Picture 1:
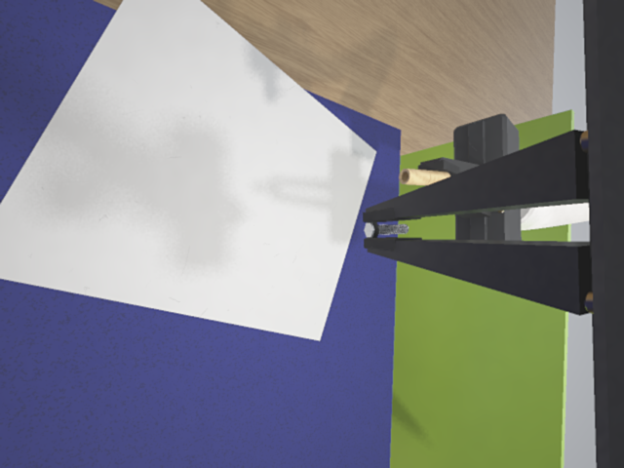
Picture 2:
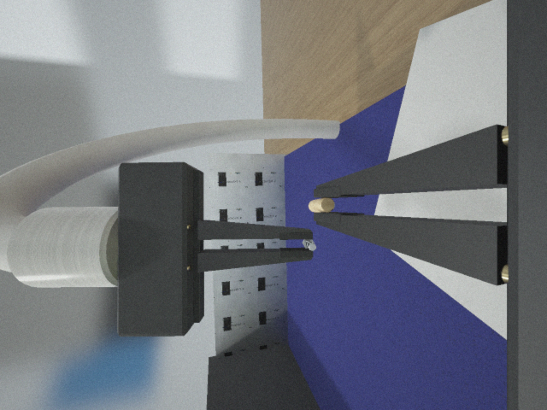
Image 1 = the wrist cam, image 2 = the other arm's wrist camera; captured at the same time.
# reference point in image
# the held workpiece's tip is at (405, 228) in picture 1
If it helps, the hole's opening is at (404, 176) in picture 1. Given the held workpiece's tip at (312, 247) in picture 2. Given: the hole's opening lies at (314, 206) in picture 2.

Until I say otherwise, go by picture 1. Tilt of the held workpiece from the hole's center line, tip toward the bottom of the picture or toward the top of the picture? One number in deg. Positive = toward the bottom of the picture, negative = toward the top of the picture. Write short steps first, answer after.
Tip at (405, 228)
20 mm back along its center line: (378, 229)
If it were straight, that would be at (379, 229)
The difference has a component of 0.3 px toward the bottom of the picture
At about 1.65 px/mm, that's 0.3 / 1.65 = 0.2 mm
Its back end leans asin(0.2 / 20) = 1° that way, so its tip points toward the top of the picture
Final answer: -1

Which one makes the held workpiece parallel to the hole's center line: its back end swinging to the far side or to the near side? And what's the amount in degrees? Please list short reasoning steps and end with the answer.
If it were straight, the held workpiece would be seen about 47° from end-on
It's seen about 50° from end-on
Its back end leans 50 - 47 = 3° to the far side, so its tip points to the near side
Final answer: 3° to the near side

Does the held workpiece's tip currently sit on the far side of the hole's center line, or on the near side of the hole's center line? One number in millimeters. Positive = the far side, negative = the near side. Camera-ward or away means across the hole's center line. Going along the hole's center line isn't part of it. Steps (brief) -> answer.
Picture 1: tip at (405, 228), hole at (404, 176)
Picture 2: tip at (312, 247), hole at (314, 206)
Let g be the gap along the axis, d the offset away from picture 1's camera, and s the offset downward in picture 1
s ≈ 33.0 mm
In picture 1 it looks -5.4 mm out along the axis: 0.74 g + 0.67 d - 0.08 s = -5.4
In picture 2 it looks 5.1 mm out along the axis: 0.23 g - 0.97 d - 0.04 s = 5.1
Solving: g = 1.9 mm, d = -6.2 mm
Final answer: -6.2

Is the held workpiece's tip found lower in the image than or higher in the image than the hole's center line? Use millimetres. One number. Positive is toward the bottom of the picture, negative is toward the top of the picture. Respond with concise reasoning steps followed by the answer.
Tip at (405, 228), hole at (404, 176)
Gap along the axis ≈ 2.1 mm
Pushed straight in, it lands at (408, 228)
Its miss has a component of 52.3 px toward the bottom of the picture
Scale that way ≈ 1.58 px/mm
Offset = 52.3 / 1.58 = 33.1 mm
Final answer: +33.1
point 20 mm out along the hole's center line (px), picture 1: (378, 174)
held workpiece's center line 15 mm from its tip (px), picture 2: (309, 244)
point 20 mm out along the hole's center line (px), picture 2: (309, 206)
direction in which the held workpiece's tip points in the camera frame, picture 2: [-0.01, -0.03, -1.00]
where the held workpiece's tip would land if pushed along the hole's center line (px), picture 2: (313, 247)

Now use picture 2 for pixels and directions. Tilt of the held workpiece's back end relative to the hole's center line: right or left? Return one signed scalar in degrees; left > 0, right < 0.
-3

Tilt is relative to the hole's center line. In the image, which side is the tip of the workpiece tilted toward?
Left

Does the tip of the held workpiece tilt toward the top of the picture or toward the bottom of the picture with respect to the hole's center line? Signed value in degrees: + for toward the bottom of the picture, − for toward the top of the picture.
0
